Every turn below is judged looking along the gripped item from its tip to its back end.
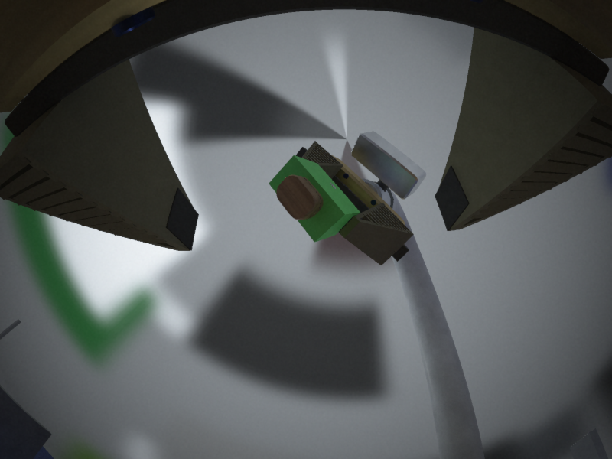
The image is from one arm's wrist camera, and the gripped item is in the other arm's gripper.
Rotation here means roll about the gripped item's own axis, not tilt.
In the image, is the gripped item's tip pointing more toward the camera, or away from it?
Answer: toward

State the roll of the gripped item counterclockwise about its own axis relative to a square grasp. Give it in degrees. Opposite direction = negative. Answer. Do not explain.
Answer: -5
